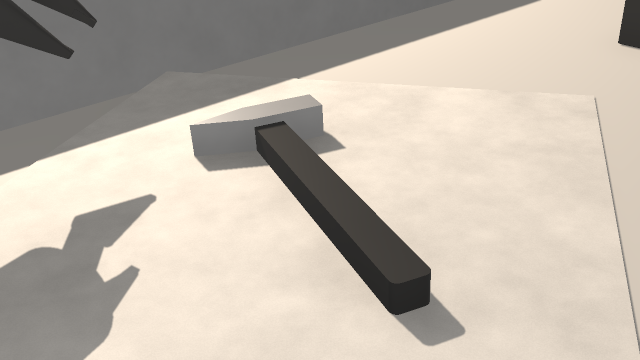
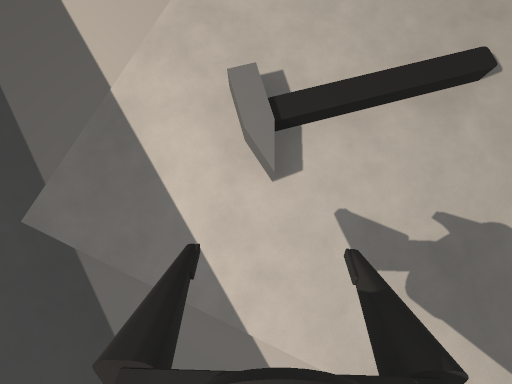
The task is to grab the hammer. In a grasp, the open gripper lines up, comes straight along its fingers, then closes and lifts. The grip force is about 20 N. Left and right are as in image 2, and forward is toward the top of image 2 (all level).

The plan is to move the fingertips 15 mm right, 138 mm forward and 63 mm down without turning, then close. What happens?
The fingers miss it, and close on air.

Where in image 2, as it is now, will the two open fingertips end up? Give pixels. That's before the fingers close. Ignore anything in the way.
(239, 88) and (325, 91)

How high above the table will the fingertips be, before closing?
37 mm

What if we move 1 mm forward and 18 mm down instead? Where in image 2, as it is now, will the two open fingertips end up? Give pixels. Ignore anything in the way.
(206, 246) and (334, 251)

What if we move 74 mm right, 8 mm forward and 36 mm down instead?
(325, 238) and (439, 241)

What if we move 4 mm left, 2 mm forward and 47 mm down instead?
(206, 248) and (315, 252)

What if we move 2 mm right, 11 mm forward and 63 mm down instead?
(219, 236) and (318, 240)

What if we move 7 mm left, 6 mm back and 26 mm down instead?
(196, 260) and (319, 264)

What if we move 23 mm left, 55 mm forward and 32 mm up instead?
(141, 119) and (305, 125)

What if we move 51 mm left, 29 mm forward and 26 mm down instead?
(128, 202) and (246, 206)

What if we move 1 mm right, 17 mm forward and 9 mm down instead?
(206, 217) and (338, 222)
